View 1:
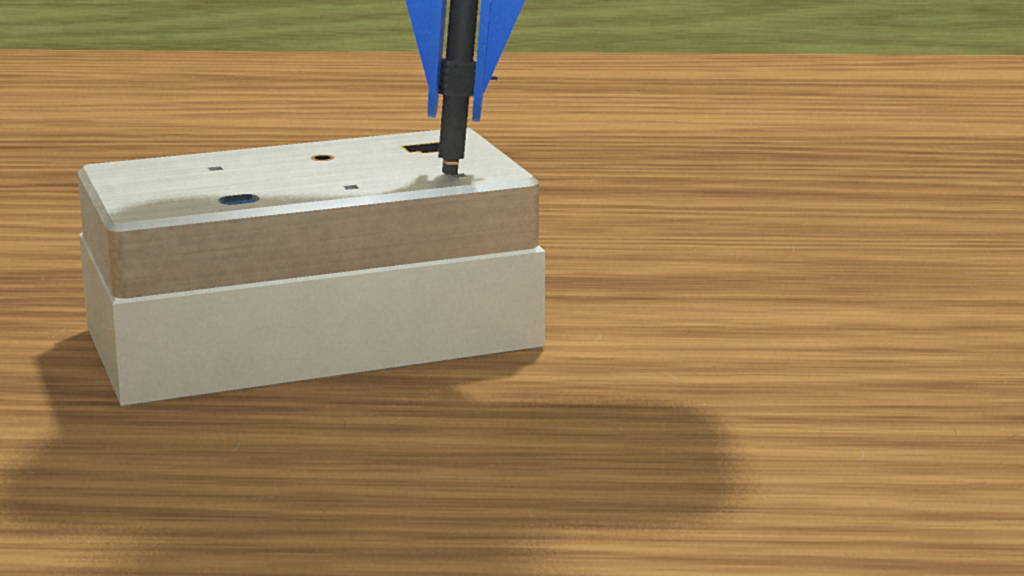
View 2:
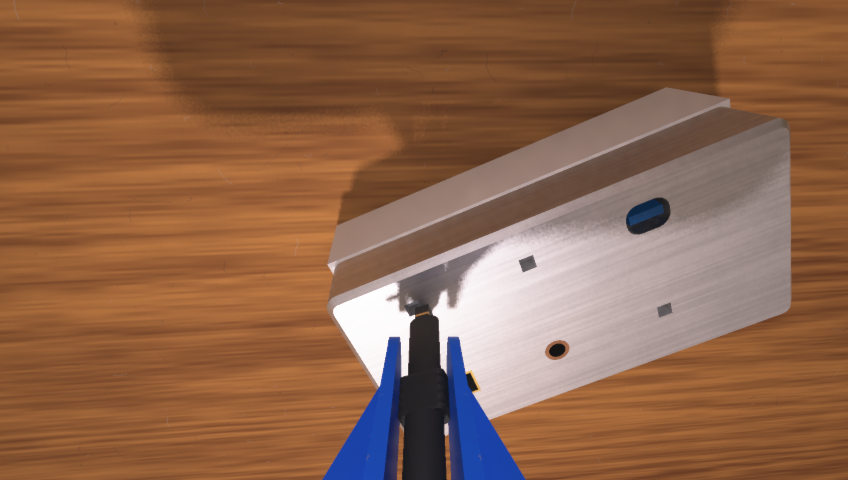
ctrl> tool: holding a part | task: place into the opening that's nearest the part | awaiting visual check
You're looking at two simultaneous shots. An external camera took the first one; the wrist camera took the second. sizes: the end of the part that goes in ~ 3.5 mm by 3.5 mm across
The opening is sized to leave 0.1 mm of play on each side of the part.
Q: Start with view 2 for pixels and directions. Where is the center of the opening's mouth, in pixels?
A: [413, 308]
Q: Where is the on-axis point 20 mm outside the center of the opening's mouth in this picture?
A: [419, 362]
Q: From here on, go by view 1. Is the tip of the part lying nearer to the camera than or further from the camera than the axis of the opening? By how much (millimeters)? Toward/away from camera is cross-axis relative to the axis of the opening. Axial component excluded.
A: Further, 0.5 mm
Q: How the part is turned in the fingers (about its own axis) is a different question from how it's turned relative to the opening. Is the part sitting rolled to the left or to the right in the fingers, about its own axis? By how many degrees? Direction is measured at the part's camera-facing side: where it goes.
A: Right, 21 degrees
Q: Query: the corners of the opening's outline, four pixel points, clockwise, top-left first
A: [450, 174], [463, 173], [468, 176], [455, 178]
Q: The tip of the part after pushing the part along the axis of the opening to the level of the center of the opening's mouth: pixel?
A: [449, 175]
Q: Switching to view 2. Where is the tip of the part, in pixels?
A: [424, 310]
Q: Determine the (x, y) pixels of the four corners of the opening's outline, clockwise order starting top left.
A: [403, 305], [417, 300], [423, 311], [409, 316]
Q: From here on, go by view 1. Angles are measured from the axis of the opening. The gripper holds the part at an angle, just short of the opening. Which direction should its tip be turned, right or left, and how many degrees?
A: Right, 6 degrees
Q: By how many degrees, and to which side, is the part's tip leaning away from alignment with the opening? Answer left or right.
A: 6 degrees, left
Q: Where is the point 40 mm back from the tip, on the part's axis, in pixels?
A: [462, 28]
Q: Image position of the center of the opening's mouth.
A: [459, 175]
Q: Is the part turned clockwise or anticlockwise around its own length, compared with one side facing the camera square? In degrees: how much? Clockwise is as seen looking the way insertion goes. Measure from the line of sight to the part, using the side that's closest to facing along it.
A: Unclear from this view: somewhere between 4 degrees clockwise and 33 degrees anticlockwise. I'd look again from closer, or from another side.
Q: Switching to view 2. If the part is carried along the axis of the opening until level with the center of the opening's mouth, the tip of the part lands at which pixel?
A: [424, 309]
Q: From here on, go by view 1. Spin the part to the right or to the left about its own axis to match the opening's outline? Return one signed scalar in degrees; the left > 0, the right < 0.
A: -1
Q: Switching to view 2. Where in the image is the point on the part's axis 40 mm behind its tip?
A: [424, 463]
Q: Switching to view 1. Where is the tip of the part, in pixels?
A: [449, 173]
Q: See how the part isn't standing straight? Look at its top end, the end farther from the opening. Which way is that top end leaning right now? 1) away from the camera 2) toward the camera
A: 1
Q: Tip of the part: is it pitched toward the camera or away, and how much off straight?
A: Toward, 6°
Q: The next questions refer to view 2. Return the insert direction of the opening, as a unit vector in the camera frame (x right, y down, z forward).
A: [-0.09, -0.43, 0.90]
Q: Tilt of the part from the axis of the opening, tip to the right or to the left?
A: Right
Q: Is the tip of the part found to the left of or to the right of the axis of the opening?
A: Right
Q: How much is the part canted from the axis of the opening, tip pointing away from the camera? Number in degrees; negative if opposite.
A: -6
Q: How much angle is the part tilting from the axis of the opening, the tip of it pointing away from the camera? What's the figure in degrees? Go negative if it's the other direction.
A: -6
